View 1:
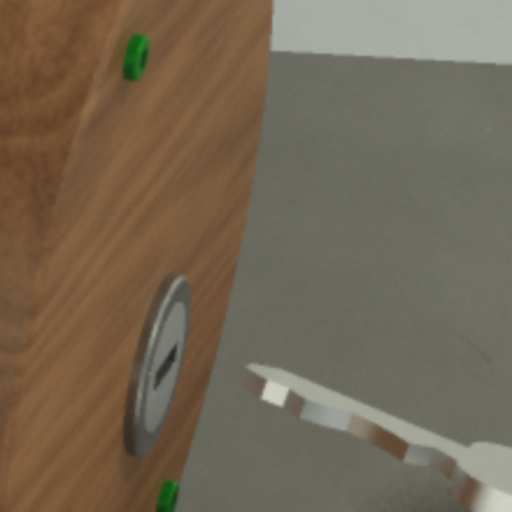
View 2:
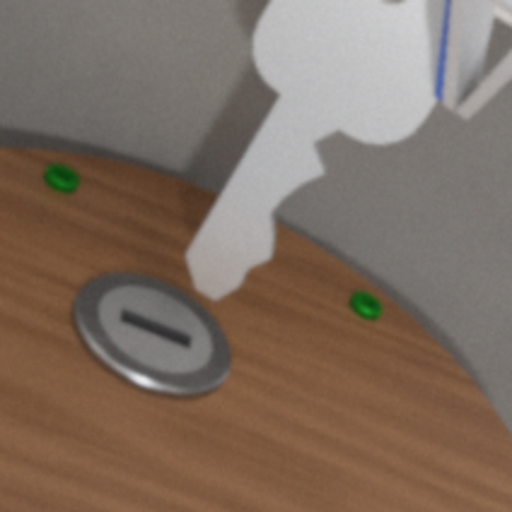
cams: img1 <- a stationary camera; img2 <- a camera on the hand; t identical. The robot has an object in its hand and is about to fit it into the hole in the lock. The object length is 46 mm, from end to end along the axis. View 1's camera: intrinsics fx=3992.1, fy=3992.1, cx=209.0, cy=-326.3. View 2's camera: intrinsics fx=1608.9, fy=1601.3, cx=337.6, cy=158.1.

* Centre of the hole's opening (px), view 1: x=165, y=366
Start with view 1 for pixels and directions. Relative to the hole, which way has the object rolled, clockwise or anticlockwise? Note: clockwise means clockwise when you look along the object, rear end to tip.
Clockwise
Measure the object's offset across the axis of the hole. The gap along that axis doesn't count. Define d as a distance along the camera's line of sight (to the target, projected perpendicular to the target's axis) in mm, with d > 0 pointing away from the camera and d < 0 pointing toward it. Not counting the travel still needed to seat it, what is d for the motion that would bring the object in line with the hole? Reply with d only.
3.4
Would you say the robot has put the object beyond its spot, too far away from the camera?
No
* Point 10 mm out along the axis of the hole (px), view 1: x=251, y=388
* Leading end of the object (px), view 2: x=207, y=291
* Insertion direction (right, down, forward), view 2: [-0.46, 0.77, 0.45]
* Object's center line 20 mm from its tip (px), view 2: x=293, y=151
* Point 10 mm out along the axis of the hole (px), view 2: x=191, y=267
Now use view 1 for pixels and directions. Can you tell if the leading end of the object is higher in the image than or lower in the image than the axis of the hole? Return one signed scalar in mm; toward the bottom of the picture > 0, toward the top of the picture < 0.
-1.3
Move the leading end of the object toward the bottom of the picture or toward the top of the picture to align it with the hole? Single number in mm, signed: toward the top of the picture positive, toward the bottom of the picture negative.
-1.3
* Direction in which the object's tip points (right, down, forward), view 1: [-0.91, -0.35, 0.22]
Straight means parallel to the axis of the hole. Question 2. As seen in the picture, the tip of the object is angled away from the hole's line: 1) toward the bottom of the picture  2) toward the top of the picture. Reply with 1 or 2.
2
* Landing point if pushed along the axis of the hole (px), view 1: x=162, y=354
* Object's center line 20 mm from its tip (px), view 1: x=413, y=445
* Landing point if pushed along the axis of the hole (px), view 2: x=173, y=350
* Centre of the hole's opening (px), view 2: x=156, y=328
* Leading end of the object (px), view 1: x=245, y=374
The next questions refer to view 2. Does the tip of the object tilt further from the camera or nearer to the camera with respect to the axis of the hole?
Nearer
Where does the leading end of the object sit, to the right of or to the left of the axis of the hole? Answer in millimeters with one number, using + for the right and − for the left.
+3.0
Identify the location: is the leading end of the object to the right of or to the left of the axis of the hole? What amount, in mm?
Right, 3.0 mm
